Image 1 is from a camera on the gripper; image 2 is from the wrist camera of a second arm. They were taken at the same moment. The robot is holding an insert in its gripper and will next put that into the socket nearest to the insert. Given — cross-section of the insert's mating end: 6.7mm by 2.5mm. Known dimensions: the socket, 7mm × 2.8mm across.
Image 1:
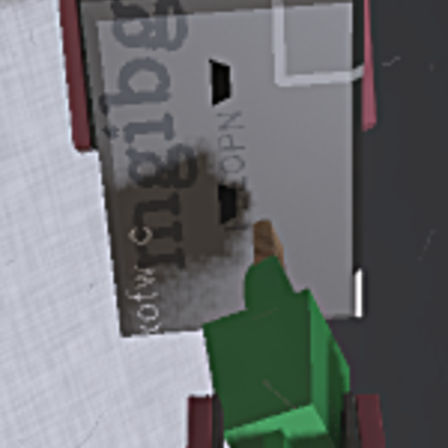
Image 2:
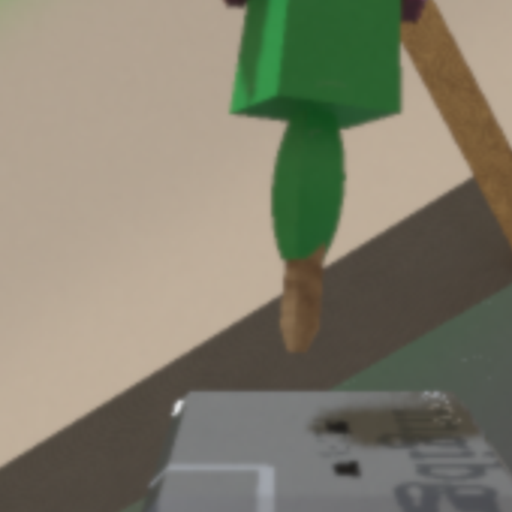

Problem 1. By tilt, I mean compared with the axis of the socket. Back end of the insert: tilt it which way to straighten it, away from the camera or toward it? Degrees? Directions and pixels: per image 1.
Toward the camera, 8°

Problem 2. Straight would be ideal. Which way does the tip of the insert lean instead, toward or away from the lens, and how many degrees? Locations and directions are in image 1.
Toward the lens, 8°

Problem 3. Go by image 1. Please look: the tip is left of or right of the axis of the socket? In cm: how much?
0.5 cm right

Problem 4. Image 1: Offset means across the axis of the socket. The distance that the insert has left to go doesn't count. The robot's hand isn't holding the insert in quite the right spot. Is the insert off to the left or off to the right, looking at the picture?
It's off to the right.

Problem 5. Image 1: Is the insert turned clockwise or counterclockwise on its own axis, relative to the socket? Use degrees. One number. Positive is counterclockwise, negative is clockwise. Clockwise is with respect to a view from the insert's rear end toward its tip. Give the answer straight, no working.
+21

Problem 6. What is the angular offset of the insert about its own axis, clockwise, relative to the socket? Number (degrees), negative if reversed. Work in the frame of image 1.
-21

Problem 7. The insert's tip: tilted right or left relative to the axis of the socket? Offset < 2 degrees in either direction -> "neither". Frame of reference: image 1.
Right

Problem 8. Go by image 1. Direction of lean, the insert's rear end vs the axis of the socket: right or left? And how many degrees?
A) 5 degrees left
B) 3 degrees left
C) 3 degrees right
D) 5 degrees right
A
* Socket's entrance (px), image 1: (228, 203)
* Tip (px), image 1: (268, 226)
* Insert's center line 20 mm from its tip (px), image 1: (274, 317)
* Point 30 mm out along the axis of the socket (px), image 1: (247, 305)
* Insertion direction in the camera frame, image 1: [-0.10, -0.57, 0.82]
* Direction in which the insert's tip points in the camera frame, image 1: [-0.04, -0.70, 0.72]
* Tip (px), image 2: (295, 351)
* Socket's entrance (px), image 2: (337, 427)
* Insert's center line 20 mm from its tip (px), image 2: (308, 170)
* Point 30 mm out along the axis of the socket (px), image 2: (342, 158)
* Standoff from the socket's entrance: 0.9 cm
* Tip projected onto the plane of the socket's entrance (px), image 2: (295, 428)
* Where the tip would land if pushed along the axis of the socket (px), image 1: (261, 199)
